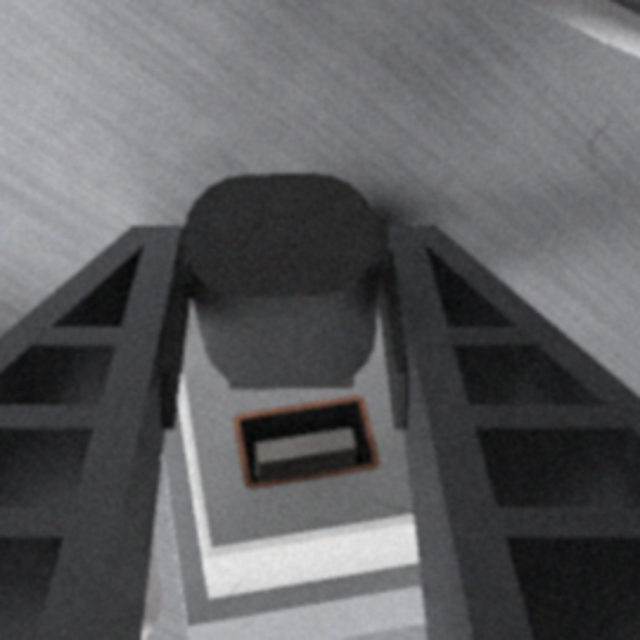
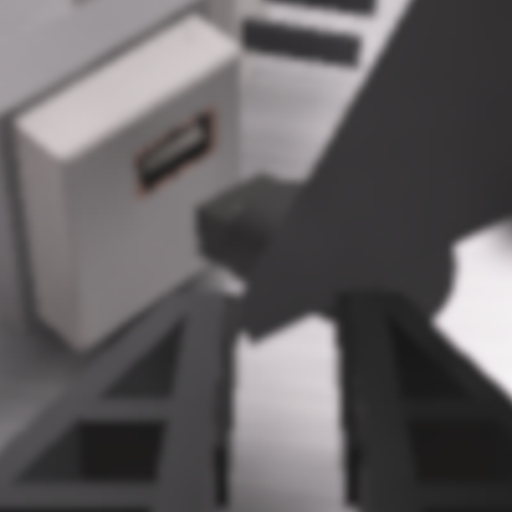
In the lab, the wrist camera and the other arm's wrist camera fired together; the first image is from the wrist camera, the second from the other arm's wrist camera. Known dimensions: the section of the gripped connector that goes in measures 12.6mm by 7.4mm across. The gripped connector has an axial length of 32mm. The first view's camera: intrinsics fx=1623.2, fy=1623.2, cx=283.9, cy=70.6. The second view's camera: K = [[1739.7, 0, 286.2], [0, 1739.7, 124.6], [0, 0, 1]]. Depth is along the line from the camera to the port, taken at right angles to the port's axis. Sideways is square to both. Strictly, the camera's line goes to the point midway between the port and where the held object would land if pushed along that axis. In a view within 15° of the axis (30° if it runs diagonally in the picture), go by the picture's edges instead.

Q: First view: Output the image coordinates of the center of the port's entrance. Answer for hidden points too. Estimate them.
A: (305, 441)
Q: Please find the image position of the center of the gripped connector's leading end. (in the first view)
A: (291, 354)
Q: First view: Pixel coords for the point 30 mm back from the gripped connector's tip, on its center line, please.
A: (280, 240)
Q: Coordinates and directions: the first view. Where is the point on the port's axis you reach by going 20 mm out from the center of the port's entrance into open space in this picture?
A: (306, 332)
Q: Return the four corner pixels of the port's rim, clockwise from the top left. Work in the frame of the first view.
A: (238, 419), (359, 399), (374, 464), (250, 484)
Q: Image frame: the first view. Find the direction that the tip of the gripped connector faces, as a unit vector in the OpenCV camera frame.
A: [0.04, 0.48, 0.88]
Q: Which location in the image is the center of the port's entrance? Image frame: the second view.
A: (176, 152)
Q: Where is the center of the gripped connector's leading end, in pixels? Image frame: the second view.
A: (228, 212)
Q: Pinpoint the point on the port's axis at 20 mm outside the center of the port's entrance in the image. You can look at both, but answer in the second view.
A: (282, 233)
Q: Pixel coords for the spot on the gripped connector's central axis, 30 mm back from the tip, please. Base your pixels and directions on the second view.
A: (407, 288)
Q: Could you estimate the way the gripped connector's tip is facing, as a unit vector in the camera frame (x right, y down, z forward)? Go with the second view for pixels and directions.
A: [-0.73, -0.27, 0.63]
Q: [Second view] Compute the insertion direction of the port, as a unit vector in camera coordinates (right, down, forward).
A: [-0.70, -0.50, 0.52]
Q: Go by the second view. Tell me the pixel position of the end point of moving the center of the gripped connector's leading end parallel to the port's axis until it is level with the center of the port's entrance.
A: (180, 175)
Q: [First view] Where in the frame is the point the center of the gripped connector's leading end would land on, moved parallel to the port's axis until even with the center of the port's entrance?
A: (292, 403)
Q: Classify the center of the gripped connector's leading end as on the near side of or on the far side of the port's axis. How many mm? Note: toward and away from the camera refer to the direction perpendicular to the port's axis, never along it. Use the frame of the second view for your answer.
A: far side, 4 mm
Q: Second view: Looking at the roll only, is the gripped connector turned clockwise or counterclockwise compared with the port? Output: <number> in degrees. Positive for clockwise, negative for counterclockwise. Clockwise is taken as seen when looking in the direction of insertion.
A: 10
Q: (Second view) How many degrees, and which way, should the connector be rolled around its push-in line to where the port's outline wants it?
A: 10° counterclockwise.
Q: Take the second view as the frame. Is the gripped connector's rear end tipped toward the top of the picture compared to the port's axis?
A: yes
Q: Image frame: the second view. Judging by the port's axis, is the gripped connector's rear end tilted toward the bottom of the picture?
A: no
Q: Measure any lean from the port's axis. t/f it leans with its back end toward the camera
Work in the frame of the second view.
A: true
